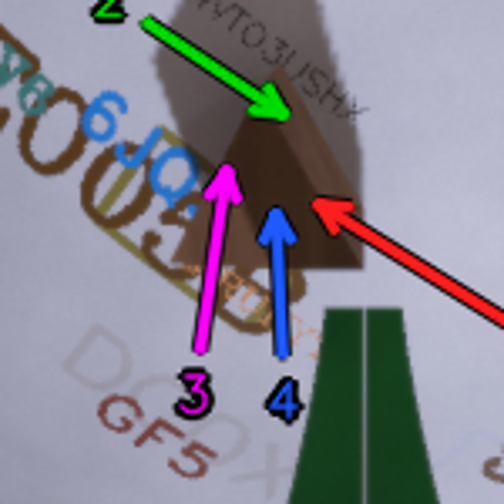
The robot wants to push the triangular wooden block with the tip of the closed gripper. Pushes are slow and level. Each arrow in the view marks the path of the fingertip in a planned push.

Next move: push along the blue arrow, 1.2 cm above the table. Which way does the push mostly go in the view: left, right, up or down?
up

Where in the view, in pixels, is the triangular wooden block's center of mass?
(273, 183)

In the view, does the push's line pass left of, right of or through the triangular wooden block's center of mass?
Through it

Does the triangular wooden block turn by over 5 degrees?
No.
